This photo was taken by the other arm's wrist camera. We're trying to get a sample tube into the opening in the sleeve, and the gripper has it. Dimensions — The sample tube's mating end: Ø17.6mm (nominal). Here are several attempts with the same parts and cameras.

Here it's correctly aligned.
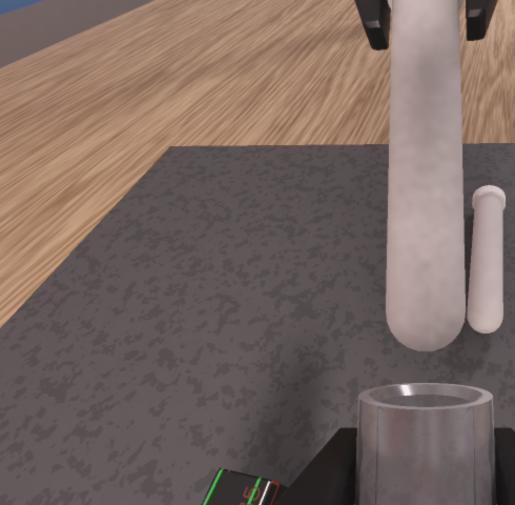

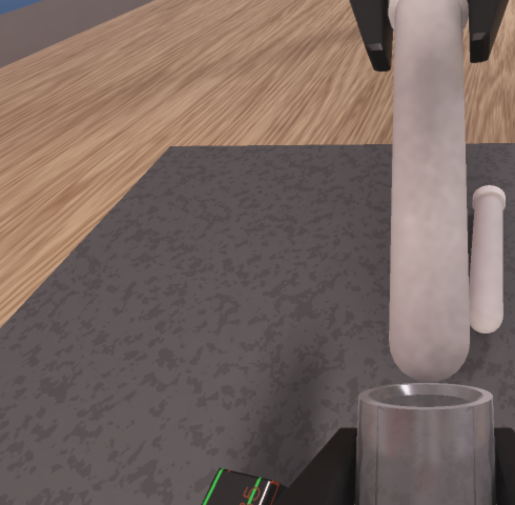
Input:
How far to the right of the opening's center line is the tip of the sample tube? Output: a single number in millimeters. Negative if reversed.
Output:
+0.8
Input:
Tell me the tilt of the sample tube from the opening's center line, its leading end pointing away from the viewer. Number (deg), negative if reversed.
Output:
0

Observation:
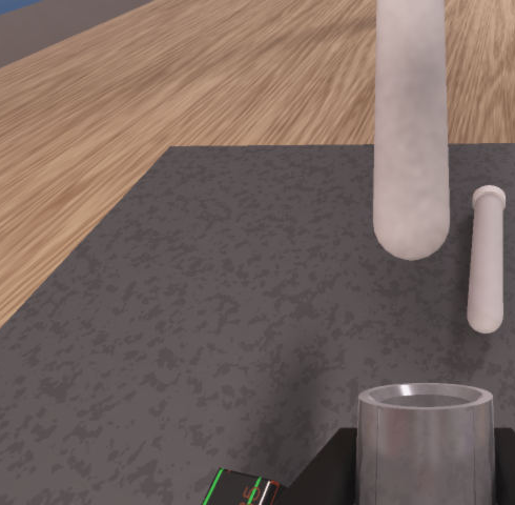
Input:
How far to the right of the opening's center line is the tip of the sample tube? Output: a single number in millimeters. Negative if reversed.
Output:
-3.1
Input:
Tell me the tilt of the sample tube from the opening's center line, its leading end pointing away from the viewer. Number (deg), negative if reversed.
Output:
0
